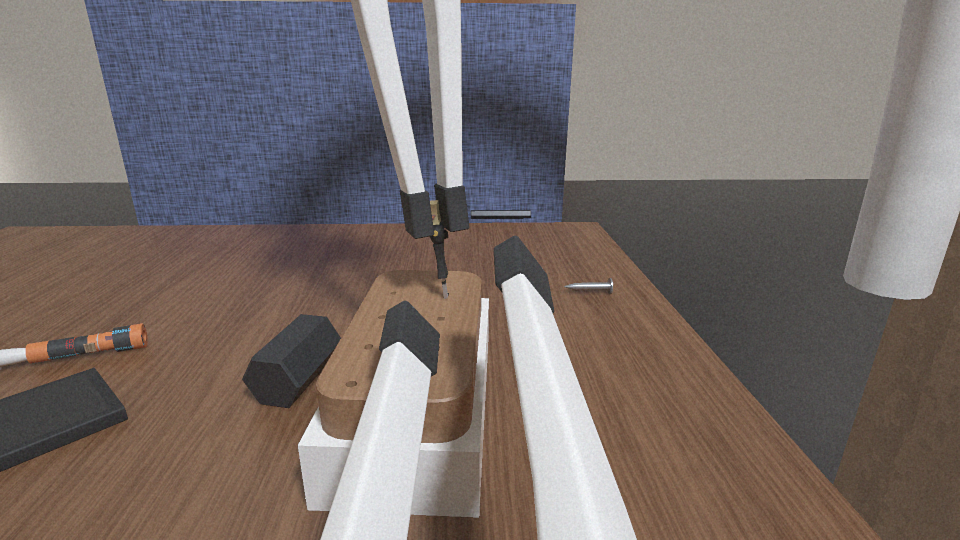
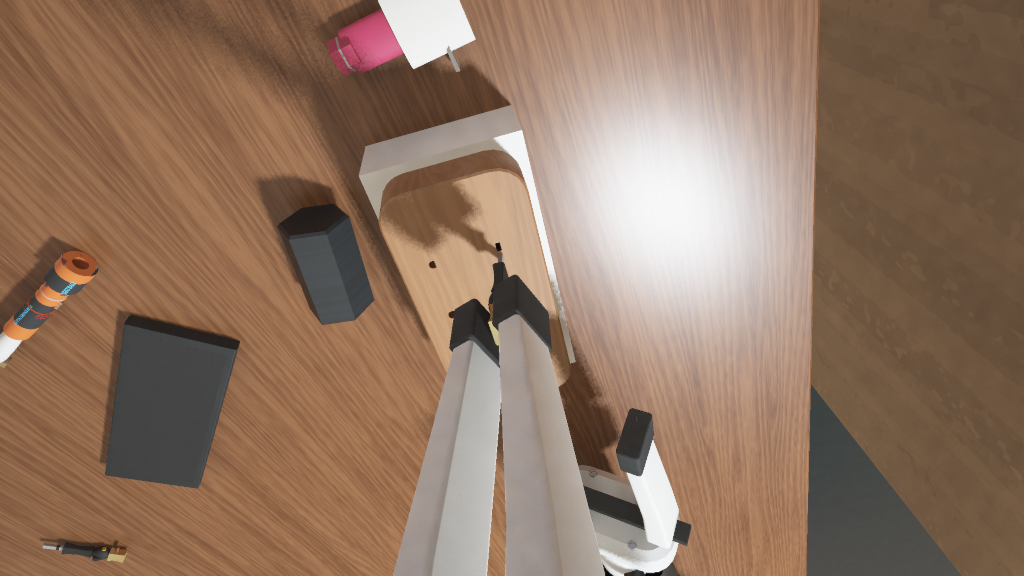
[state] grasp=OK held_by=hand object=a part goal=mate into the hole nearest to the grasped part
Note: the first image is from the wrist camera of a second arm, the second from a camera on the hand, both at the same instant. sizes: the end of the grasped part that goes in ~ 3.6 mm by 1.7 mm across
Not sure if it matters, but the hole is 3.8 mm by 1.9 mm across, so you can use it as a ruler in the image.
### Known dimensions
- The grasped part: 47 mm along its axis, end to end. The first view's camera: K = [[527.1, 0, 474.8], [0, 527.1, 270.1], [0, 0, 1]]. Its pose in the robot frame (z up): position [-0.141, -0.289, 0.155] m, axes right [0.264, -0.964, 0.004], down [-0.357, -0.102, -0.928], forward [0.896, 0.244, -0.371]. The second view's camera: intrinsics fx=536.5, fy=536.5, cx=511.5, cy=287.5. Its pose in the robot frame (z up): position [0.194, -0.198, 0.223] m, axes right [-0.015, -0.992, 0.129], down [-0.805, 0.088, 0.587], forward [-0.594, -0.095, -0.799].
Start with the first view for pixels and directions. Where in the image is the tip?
(445, 297)

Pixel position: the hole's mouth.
(446, 294)

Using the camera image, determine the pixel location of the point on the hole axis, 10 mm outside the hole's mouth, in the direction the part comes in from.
(446, 275)

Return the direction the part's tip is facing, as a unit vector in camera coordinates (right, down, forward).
[0.11, 0.95, 0.31]

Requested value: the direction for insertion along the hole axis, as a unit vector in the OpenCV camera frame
[0.00, 0.93, 0.37]

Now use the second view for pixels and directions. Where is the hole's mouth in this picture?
(498, 246)

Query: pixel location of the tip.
(501, 256)

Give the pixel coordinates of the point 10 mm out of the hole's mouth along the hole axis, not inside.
(501, 261)

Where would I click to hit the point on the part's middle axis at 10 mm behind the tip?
(500, 270)

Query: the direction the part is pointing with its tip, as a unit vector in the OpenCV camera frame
[0.00, -0.57, 0.82]

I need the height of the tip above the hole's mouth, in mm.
0.3 mm

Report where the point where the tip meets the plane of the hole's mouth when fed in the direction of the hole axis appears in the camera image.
(501, 256)

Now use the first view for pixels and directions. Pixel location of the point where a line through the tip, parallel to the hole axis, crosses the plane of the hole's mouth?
(445, 298)

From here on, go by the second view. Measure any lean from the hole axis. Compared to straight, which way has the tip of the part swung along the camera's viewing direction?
Away from the camera

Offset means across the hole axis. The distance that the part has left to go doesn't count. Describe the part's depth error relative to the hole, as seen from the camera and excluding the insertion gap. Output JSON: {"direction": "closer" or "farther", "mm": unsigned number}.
{"direction": "farther", "mm": 4.4}

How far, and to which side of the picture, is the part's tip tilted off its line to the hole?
7.0° to the right

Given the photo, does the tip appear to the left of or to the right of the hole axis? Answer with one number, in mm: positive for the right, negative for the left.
0.3

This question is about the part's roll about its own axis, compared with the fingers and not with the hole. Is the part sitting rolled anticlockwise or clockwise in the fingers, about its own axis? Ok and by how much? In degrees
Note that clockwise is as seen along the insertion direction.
Can't tell exactly from this view: probably between 41.0° clockwise and 11.0° clockwise. A closer look or another angle would help.

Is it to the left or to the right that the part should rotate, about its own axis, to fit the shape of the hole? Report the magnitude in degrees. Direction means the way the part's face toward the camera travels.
Unclear from this view: probably between 23.0° left and 7.0° right. A closer look or another angle would help.
